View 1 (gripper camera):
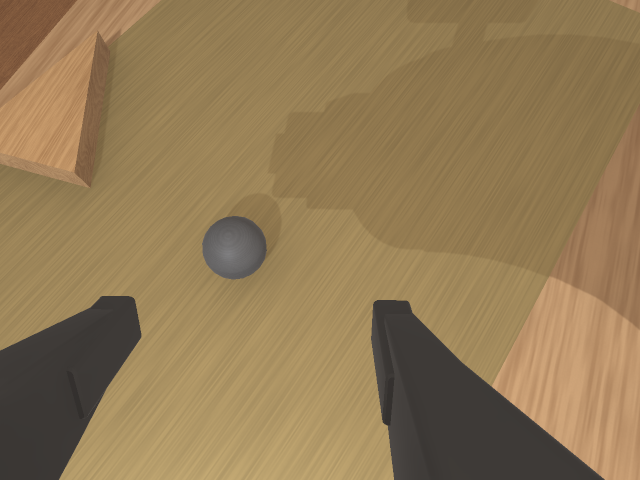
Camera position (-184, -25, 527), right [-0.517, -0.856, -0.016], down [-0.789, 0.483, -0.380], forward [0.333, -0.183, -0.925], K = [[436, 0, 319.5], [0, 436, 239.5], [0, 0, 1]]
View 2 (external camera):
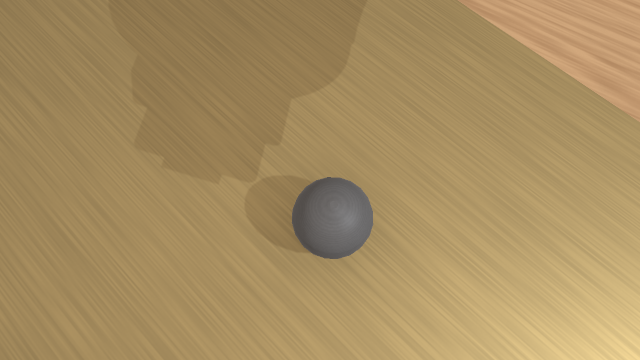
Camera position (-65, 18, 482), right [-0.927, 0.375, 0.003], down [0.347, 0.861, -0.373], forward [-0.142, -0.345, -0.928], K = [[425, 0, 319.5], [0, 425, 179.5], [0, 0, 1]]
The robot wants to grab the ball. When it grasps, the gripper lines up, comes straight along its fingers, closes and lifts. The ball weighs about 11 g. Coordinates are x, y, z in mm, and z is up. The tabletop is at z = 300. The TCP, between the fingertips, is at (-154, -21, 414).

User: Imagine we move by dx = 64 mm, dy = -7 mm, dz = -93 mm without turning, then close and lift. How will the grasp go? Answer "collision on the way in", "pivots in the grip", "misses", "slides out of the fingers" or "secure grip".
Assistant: secure grip

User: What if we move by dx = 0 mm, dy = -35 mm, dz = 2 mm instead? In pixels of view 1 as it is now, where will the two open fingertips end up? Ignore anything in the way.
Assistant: (256, 250) and (480, 253)

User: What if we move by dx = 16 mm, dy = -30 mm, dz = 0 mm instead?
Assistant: (213, 215) and (426, 217)

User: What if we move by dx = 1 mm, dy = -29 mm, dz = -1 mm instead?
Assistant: (237, 261) and (457, 263)
